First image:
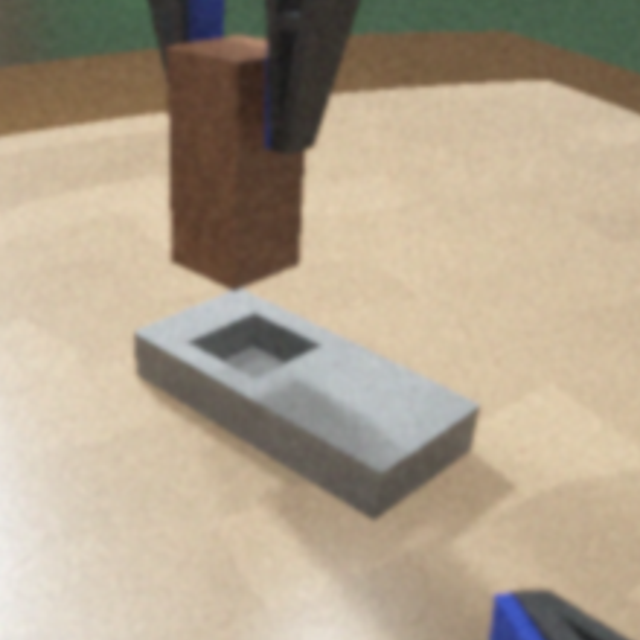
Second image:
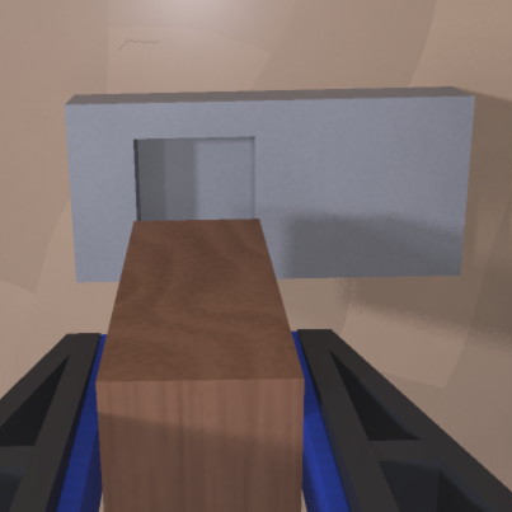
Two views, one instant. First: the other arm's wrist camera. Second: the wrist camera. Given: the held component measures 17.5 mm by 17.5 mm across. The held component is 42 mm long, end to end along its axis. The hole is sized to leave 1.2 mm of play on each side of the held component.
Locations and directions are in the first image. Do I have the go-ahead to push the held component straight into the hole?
Not yet. Move the held component 4.3 mm to the right and 4.4 mm further from the camera. Then guide it straight in.
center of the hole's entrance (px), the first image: (254, 343)
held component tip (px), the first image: (235, 263)
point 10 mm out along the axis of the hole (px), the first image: (256, 300)
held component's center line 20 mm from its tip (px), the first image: (236, 164)
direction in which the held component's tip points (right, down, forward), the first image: [0.00, 0.83, 0.55]
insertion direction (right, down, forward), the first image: [0.00, 0.83, 0.55]
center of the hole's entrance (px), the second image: (195, 196)
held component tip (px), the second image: (197, 278)
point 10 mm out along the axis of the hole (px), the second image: (195, 215)
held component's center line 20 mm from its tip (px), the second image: (199, 347)
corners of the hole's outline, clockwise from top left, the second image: (133, 139), (255, 136), (255, 251), (138, 253)
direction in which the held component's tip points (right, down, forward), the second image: [0.01, -0.26, 0.97]
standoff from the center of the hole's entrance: 19.9 mm
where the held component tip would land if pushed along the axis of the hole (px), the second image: (196, 230)
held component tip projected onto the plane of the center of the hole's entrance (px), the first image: (233, 353)
